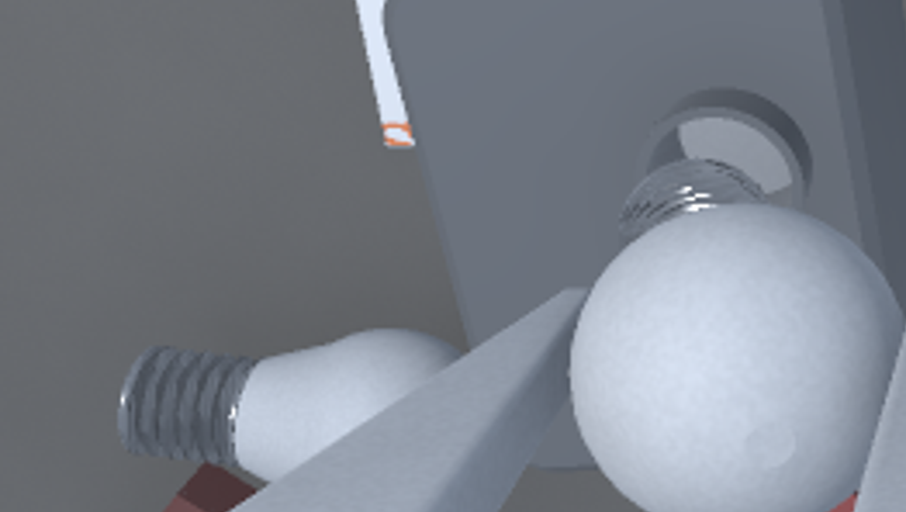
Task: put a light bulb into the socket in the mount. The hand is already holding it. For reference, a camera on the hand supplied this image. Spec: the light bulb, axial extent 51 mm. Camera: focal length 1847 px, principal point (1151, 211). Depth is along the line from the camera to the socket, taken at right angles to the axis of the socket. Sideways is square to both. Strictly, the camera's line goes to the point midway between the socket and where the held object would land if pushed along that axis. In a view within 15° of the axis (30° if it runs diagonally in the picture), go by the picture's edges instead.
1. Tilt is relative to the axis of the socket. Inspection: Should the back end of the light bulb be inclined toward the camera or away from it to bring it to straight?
The back end should be inclined 12° away from the camera.
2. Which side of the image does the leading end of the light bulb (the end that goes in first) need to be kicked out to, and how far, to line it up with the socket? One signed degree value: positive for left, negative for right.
-16°
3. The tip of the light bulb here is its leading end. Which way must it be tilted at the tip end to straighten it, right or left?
right
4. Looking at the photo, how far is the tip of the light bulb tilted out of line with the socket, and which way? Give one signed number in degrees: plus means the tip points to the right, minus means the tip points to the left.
-16°
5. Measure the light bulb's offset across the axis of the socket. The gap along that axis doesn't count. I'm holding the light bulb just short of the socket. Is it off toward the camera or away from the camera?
It's off toward the camera.
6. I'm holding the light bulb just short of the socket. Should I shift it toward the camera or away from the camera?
I should shift it away from the camera.
